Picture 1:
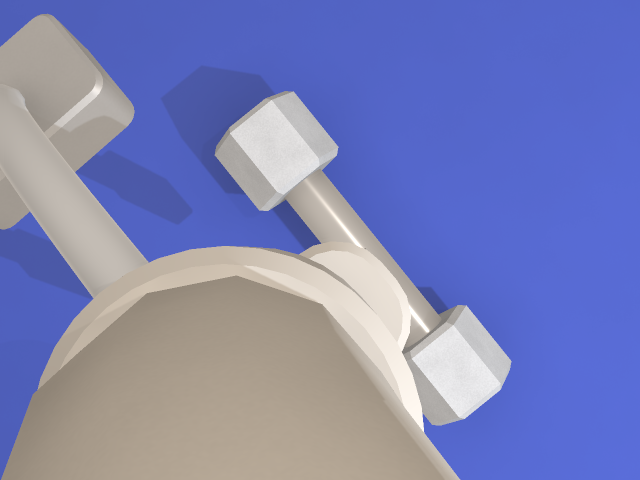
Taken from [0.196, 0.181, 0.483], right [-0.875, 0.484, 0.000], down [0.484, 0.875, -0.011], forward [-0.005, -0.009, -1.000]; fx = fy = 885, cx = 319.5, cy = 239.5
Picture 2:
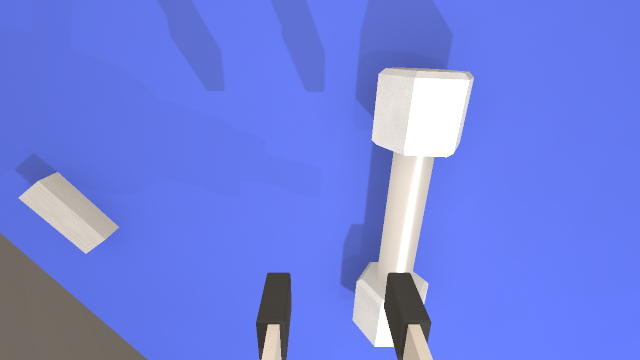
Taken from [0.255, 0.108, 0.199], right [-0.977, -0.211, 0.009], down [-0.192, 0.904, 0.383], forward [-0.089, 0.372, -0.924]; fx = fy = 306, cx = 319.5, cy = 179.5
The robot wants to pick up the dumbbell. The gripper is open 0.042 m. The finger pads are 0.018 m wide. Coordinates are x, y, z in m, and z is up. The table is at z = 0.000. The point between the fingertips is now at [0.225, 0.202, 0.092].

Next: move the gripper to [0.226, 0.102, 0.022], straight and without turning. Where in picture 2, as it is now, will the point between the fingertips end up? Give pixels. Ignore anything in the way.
[371, 53]

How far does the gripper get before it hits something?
About 0.081 m

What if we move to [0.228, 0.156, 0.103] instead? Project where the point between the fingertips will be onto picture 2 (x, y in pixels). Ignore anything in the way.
[363, 211]

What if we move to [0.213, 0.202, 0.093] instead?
[365, 295]

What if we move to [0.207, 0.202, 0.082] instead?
[374, 281]

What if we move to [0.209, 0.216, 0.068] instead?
[359, 282]
